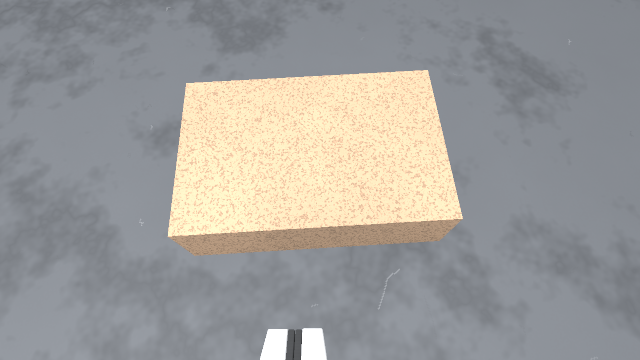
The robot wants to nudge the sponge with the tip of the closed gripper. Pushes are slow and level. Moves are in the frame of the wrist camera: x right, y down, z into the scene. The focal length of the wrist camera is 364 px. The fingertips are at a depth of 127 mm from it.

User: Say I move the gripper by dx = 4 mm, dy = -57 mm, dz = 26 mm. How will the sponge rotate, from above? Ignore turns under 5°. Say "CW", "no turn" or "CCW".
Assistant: no turn

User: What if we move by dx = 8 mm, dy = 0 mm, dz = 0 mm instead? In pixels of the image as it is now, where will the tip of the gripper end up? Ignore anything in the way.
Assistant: (318, 341)
